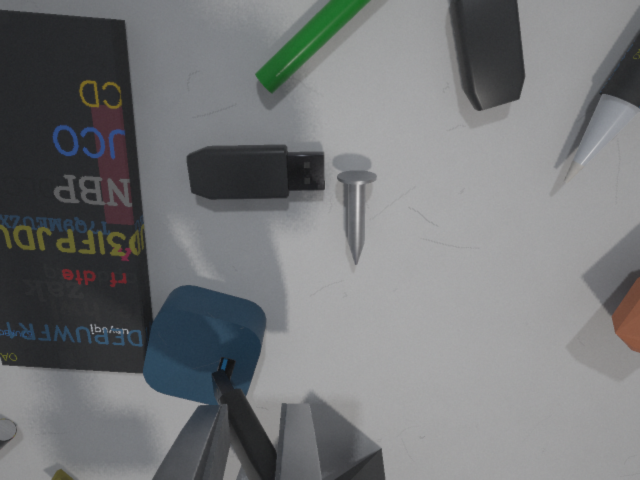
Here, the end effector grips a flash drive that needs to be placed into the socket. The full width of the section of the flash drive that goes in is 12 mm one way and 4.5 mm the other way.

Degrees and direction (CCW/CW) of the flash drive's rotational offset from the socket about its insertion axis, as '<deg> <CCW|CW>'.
18 CCW

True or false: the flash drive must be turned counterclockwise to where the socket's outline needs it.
False

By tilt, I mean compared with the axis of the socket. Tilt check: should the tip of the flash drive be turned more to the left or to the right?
right

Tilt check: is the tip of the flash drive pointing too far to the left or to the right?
left

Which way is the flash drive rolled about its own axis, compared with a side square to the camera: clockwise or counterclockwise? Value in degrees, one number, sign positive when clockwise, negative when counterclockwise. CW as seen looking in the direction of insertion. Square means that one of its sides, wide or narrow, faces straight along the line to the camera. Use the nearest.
13

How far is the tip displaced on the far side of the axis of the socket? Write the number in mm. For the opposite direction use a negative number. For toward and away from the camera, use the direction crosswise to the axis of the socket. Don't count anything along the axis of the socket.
1.4
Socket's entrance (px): (224,371)
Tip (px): (218,382)
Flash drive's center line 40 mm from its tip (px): (267,476)
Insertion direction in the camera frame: [0.00, -0.41, 0.91]
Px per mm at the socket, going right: 2.7
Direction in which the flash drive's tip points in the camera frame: [-0.52, -0.47, 0.71]
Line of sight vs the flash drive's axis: 51°
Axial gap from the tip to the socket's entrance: 4.3 mm
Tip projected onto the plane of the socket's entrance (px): (220,373)
